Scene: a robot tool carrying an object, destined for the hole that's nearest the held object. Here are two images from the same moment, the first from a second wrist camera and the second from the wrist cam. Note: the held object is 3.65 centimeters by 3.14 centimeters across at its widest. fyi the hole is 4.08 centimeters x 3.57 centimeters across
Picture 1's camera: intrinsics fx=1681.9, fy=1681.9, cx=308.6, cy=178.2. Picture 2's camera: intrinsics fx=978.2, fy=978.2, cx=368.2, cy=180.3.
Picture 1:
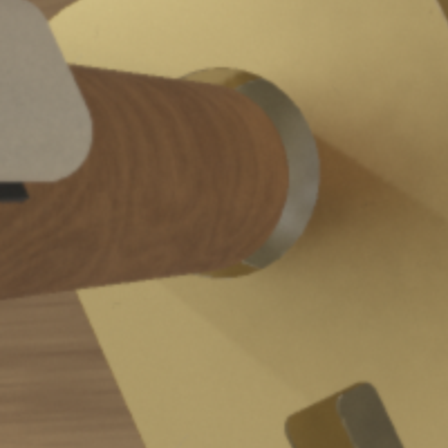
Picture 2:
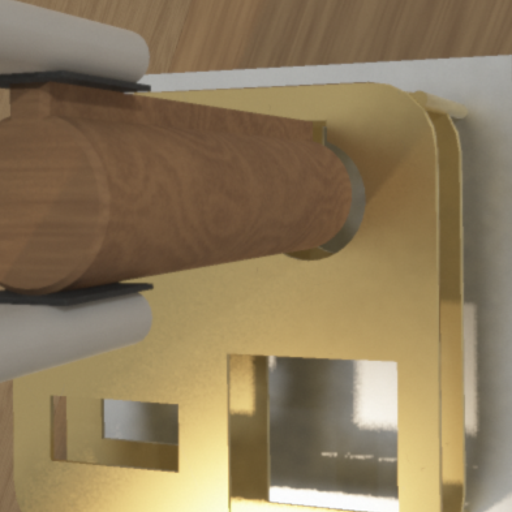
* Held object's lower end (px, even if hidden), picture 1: (202, 177)
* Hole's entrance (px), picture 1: (219, 173)
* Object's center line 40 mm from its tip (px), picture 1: (96, 177)
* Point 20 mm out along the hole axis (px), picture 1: (171, 172)
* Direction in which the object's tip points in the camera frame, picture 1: [0.32, 0.00, 0.95]
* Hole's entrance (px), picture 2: (307, 199)
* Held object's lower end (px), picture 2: (301, 194)
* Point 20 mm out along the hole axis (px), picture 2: (279, 200)
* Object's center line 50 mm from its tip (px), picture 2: (220, 197)
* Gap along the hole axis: 4 mm
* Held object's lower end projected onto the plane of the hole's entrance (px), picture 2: (307, 194)
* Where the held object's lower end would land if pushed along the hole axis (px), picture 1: (211, 177)
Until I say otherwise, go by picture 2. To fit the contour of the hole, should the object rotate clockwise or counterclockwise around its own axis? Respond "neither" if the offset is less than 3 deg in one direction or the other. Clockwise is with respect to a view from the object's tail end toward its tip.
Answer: neither
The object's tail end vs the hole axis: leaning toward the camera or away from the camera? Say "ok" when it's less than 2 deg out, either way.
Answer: ok
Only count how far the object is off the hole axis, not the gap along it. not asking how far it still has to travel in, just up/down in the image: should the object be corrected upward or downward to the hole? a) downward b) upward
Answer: a
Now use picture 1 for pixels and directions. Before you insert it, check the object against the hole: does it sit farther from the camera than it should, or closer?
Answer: Farther
